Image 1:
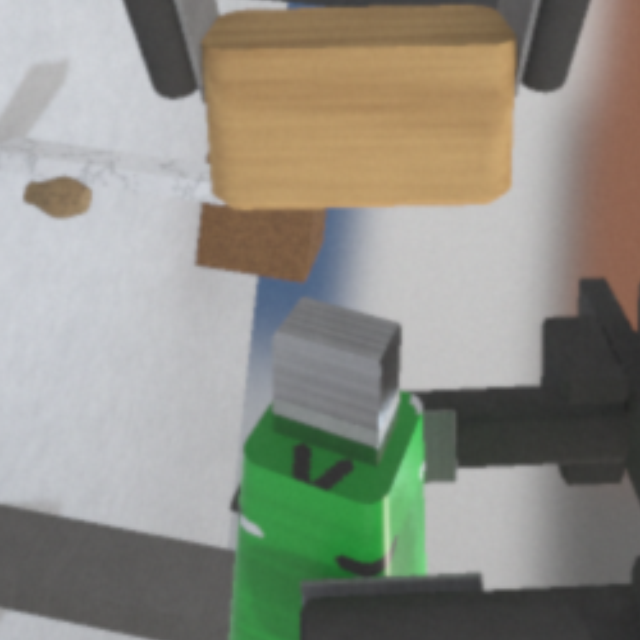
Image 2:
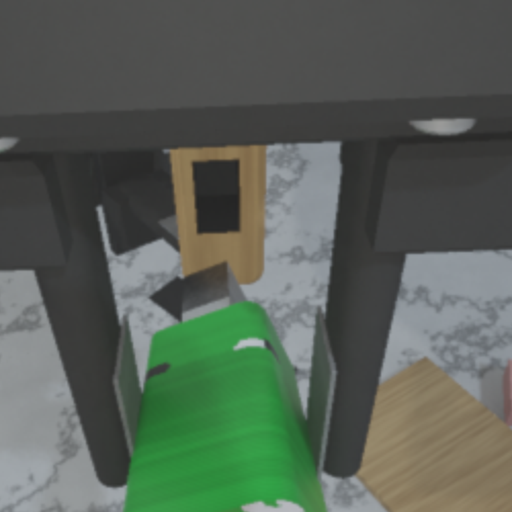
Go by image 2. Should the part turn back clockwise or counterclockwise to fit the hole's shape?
clockwise

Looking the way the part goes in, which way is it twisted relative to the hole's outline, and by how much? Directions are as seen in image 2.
Counterclockwise, 21°

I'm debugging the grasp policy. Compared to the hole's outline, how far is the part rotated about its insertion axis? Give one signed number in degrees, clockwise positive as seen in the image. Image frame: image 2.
-21°

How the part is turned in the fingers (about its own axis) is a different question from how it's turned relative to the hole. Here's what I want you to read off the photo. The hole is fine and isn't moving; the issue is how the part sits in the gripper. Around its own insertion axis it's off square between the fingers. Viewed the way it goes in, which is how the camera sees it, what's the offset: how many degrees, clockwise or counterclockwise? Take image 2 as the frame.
21 degrees counterclockwise

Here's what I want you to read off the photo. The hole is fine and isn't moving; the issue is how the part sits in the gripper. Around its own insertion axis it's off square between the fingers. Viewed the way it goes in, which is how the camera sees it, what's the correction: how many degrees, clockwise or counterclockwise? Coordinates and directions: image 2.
21 degrees clockwise

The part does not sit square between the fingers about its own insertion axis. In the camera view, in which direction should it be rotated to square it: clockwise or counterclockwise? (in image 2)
Clockwise

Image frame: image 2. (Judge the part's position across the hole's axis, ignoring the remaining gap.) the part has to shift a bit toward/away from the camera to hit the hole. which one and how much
toward, 8.6 mm

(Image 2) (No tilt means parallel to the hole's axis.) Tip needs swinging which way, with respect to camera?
Away from the camera.
